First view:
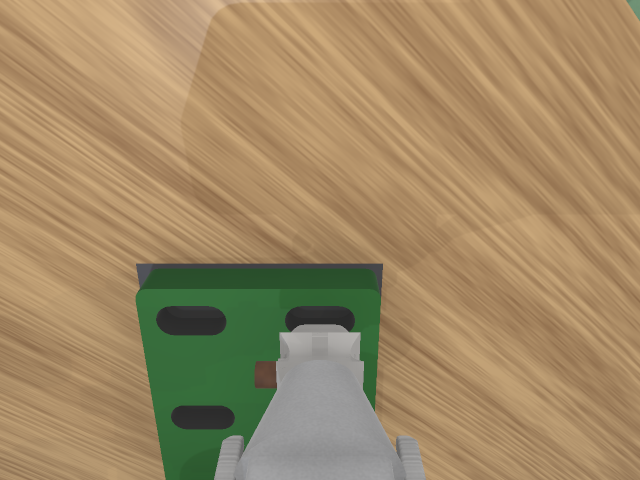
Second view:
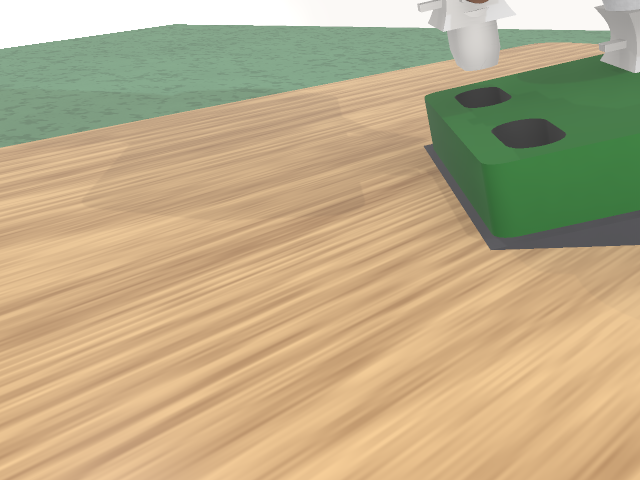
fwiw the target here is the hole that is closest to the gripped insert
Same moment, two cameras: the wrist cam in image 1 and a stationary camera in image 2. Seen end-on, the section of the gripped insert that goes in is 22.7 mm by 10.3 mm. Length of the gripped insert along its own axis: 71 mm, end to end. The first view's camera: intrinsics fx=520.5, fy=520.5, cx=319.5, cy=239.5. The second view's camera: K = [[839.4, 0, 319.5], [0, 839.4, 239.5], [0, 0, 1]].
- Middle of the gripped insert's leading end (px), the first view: (320, 335)
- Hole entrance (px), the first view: (320, 321)
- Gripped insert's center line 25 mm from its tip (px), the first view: (320, 385)
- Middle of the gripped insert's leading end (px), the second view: (476, 63)
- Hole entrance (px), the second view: (482, 97)
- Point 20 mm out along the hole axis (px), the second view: (469, 19)
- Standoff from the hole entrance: 8.6 mm
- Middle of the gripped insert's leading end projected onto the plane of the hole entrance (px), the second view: (482, 97)
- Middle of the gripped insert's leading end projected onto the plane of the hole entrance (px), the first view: (320, 321)
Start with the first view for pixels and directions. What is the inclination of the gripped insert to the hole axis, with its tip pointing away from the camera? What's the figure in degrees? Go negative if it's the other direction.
0
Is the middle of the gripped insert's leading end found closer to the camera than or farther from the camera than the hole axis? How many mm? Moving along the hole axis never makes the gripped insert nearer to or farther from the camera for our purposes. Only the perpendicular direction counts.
0.0 mm
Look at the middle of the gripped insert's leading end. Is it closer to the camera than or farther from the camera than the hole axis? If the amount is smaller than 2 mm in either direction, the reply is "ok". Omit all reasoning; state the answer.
ok
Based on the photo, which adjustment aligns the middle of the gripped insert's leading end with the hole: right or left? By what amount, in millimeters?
0.0 mm
